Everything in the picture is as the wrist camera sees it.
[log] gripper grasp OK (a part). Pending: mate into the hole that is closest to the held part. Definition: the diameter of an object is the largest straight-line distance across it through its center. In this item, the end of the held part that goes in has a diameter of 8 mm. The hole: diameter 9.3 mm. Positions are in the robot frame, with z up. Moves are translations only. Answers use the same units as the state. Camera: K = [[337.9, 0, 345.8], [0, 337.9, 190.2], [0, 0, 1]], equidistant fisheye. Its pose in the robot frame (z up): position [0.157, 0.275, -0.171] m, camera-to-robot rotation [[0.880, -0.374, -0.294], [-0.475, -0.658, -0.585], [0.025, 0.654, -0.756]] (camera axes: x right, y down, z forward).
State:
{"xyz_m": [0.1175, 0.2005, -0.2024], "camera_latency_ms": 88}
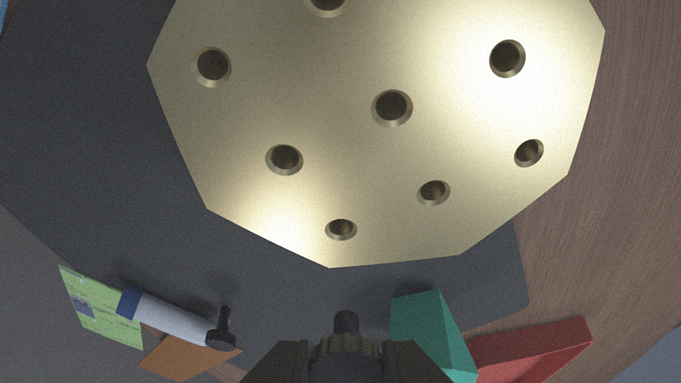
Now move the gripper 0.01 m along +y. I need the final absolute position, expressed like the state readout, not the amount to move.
[0.1175, 0.2105, -0.2024]
